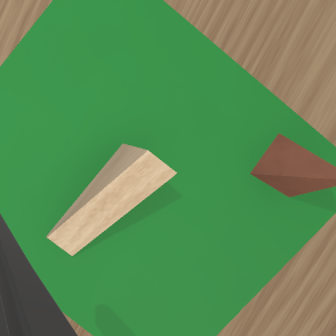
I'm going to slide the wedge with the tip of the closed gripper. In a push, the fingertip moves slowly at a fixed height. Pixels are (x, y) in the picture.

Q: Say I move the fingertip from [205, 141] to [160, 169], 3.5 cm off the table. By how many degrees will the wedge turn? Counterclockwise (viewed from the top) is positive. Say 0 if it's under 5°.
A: 0
